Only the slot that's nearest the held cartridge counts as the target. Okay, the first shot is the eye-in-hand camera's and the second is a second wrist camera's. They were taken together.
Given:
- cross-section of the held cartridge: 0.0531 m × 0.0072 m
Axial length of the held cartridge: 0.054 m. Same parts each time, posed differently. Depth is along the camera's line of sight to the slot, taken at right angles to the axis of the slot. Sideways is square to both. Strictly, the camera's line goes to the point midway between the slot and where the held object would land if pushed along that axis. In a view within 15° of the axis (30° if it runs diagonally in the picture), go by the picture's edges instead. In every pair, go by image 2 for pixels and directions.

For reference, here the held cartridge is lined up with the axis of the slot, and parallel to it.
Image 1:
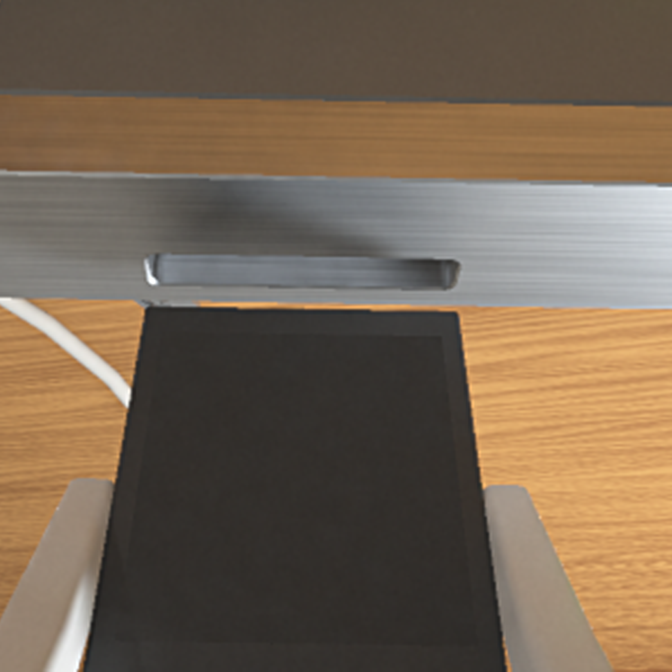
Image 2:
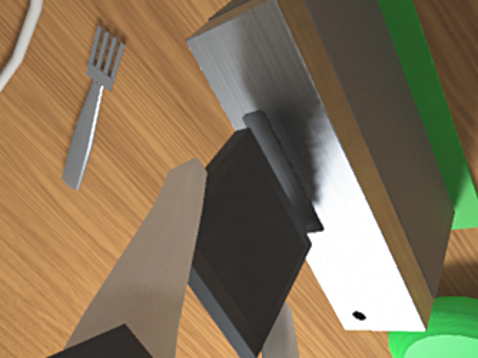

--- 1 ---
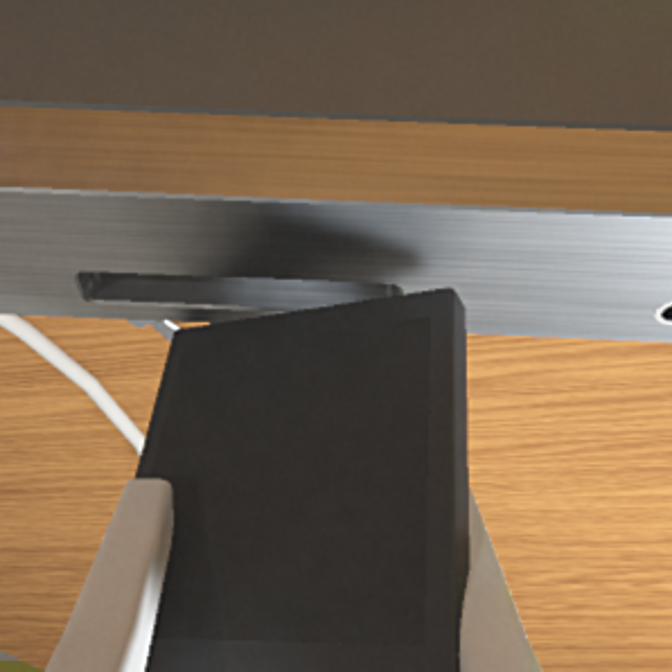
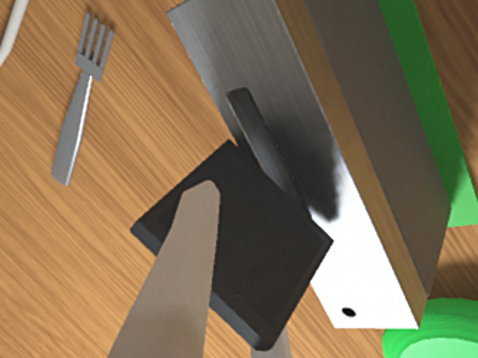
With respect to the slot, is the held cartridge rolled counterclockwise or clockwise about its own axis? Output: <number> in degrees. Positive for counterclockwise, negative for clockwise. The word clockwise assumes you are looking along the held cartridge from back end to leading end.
26.9

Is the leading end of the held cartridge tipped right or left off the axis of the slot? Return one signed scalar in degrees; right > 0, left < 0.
3.8

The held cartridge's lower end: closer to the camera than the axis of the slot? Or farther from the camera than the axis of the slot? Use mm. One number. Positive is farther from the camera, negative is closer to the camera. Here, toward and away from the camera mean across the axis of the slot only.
8.9

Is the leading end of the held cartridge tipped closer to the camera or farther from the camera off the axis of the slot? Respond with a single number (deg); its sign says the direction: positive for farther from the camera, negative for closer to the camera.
2.9

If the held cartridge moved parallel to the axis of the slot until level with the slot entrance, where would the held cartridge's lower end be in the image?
[280, 189]

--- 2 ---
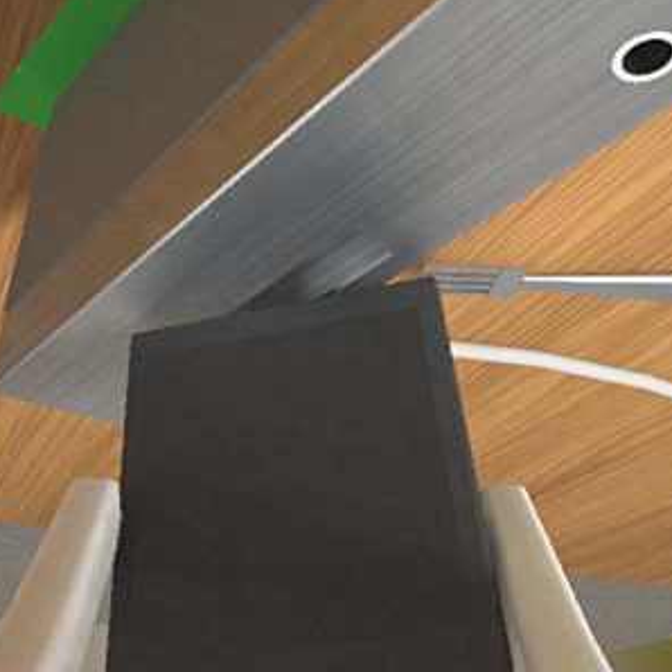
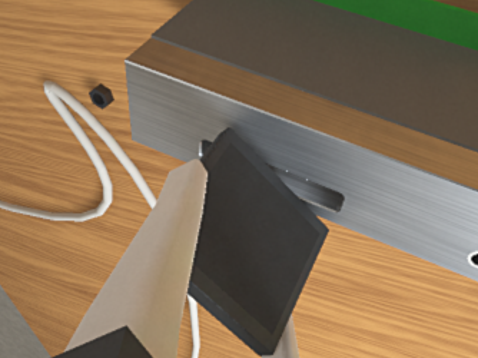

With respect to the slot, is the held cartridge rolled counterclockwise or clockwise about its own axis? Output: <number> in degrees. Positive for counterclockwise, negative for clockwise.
-35.9

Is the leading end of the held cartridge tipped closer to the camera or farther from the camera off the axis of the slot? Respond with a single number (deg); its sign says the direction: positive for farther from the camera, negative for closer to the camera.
-2.3

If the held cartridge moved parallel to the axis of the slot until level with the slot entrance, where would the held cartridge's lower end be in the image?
[278, 179]

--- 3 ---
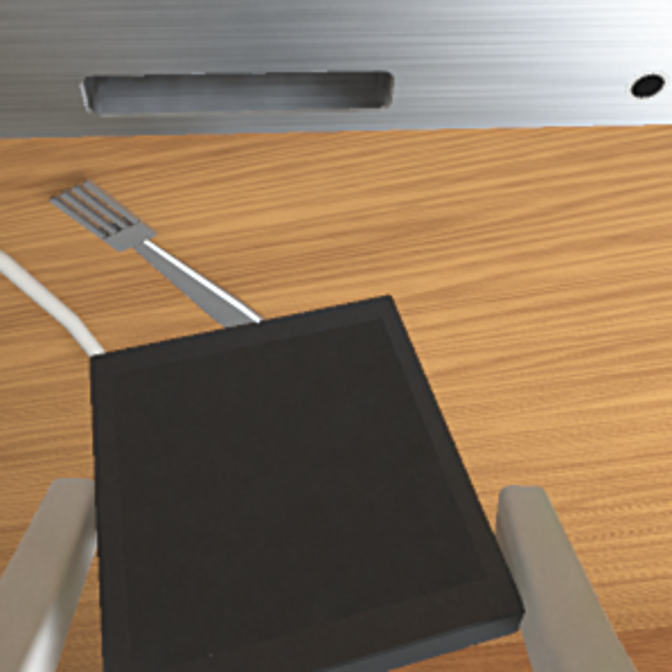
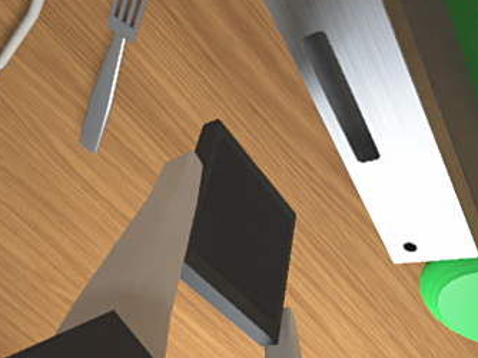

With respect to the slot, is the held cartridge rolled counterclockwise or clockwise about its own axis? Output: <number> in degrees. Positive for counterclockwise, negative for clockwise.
0.1

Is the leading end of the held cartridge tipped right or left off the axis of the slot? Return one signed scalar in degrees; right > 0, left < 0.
-13.2

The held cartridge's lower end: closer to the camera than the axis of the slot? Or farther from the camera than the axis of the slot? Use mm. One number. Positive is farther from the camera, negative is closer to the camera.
19.9

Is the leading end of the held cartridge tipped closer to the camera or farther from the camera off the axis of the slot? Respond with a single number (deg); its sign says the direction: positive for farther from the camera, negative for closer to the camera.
-2.2

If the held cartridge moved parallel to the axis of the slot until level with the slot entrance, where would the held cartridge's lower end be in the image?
[284, 120]

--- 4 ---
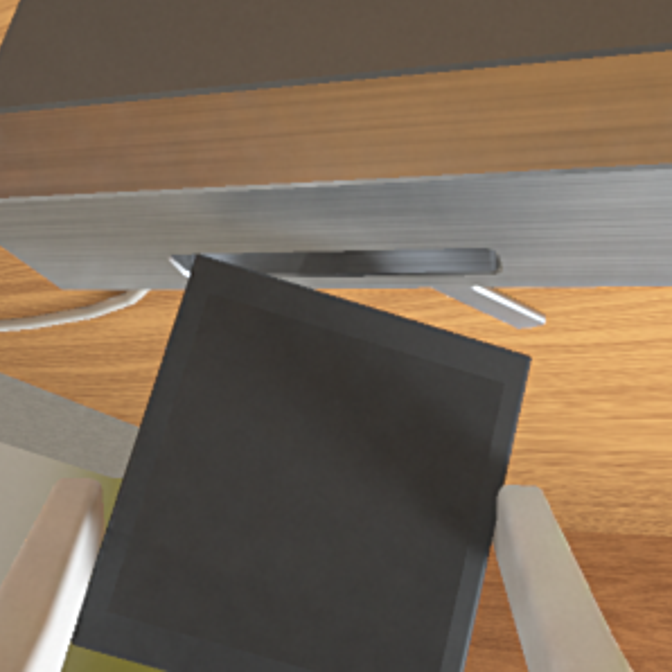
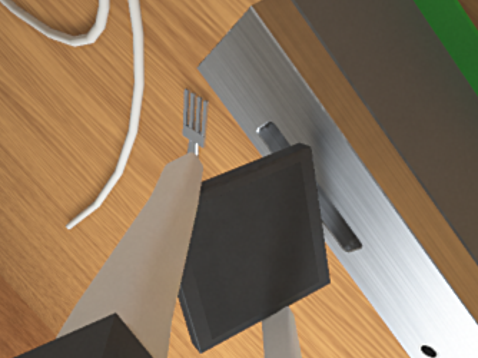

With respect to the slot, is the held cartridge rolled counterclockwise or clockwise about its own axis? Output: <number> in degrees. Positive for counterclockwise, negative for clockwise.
-28.4

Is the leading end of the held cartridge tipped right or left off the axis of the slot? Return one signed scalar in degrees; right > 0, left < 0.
17.8

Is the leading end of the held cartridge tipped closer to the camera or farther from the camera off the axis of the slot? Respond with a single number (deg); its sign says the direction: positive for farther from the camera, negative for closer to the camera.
-9.8

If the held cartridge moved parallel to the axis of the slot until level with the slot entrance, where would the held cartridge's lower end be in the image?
[328, 203]

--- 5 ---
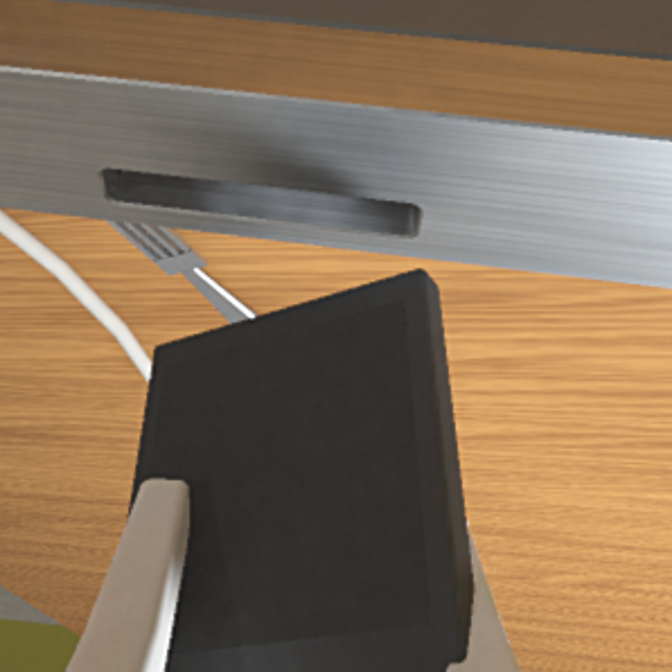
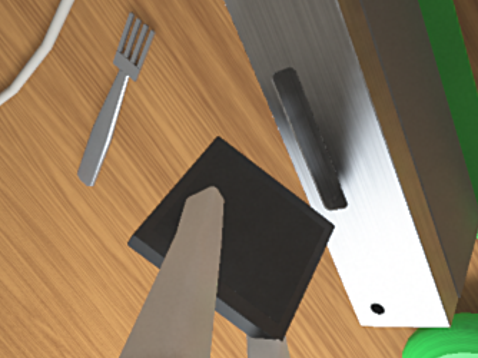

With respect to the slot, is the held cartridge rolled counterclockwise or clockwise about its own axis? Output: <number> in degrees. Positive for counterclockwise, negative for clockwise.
30.4

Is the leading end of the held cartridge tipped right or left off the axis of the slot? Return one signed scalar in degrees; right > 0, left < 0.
-6.3

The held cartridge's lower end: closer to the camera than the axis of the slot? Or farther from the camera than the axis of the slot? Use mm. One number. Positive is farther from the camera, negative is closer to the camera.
14.5

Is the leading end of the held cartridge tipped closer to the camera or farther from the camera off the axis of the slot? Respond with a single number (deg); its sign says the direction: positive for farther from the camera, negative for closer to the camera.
-3.5

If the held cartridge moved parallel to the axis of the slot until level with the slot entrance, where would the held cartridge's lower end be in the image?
[289, 167]
